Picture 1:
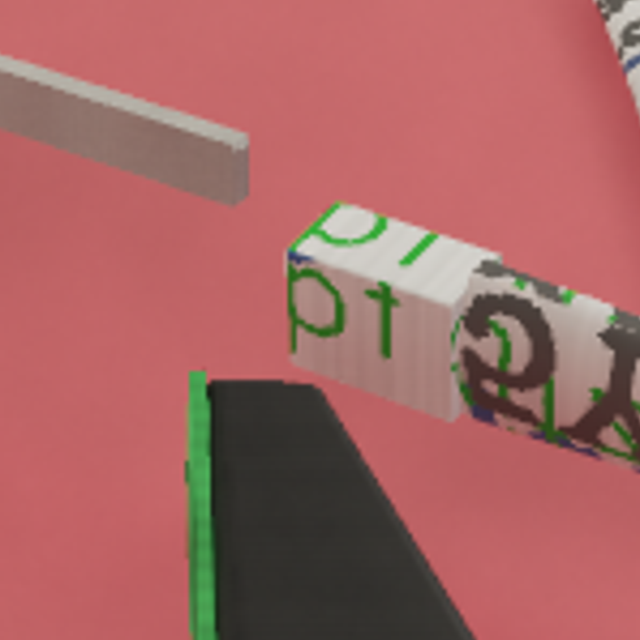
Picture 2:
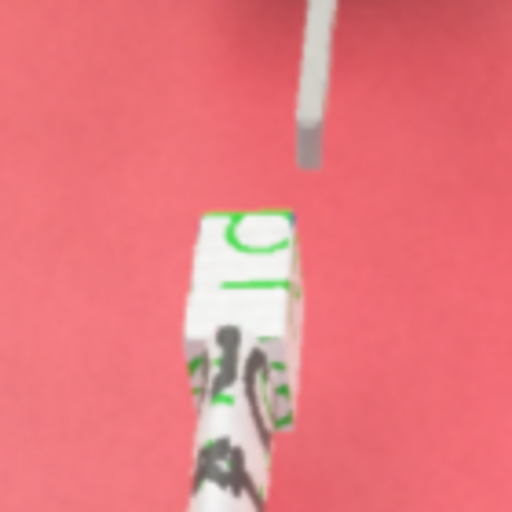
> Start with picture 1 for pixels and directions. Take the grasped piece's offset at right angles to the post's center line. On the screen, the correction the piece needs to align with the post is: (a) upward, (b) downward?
(a) upward

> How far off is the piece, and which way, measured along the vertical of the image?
7.4 mm toward the bottom

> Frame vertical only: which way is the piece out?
Toward the bottom

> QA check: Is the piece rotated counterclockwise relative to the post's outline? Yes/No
Yes

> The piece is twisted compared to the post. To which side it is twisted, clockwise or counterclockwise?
Counterclockwise

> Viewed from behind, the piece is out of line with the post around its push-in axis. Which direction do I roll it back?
Clockwise
